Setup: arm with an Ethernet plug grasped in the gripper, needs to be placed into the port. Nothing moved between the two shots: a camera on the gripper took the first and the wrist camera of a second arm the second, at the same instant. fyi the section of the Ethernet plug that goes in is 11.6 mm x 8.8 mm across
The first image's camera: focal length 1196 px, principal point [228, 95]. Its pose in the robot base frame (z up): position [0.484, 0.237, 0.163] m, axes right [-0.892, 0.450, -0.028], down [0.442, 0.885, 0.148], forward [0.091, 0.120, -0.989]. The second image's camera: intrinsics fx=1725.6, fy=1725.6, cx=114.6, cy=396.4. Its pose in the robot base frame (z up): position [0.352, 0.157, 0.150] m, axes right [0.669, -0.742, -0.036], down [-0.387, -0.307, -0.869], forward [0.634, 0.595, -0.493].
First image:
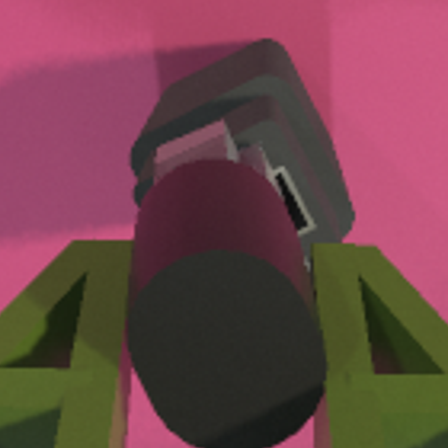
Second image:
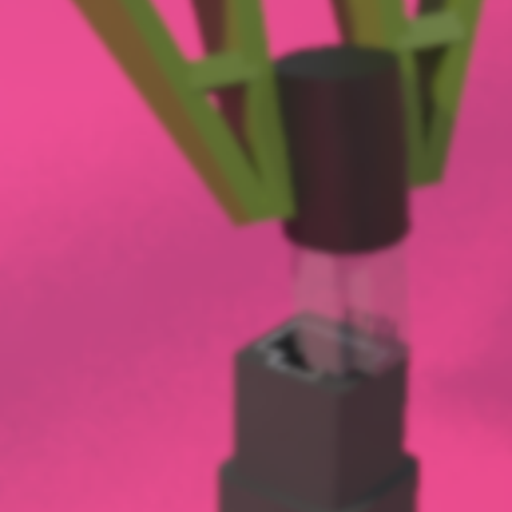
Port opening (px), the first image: [239, 226]
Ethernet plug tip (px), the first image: [215, 188]
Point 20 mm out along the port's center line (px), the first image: [234, 293]
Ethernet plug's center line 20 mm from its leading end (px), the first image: [221, 268]
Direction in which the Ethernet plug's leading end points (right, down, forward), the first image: [-0.03, -0.23, 0.97]
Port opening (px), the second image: [321, 350]
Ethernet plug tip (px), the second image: [354, 354]
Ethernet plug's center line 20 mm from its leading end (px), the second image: [343, 192]
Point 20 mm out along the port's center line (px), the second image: [326, 192]
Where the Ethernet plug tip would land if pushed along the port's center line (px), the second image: [354, 360]
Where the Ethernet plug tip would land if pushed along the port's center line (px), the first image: [215, 186]
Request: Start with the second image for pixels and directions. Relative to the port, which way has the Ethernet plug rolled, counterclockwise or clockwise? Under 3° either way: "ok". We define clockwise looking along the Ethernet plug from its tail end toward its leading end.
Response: Clockwise
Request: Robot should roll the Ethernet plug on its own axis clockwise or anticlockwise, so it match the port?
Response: anticlockwise
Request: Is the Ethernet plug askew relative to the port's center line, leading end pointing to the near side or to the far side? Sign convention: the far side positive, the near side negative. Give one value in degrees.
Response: -2.4
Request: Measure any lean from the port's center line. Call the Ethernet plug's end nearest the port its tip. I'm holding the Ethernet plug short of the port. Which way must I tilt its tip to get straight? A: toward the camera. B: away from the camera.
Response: B
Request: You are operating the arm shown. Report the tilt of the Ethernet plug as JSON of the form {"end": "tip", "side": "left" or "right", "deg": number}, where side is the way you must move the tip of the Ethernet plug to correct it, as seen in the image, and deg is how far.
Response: {"end": "tip", "side": "left", "deg": 5.4}
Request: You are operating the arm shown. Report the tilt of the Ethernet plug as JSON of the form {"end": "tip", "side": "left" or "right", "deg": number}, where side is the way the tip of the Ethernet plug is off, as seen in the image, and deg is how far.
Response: {"end": "tip", "side": "right", "deg": 5.4}
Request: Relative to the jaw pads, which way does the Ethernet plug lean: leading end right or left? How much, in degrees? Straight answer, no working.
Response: 2.0° right
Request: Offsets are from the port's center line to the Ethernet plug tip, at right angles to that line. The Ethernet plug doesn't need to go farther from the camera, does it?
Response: Yes, it does.
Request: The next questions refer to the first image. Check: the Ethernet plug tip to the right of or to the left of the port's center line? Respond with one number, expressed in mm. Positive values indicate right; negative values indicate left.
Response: -2
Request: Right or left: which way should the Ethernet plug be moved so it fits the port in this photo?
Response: right
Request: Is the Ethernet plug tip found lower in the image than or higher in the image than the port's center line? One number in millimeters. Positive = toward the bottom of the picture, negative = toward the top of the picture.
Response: -4
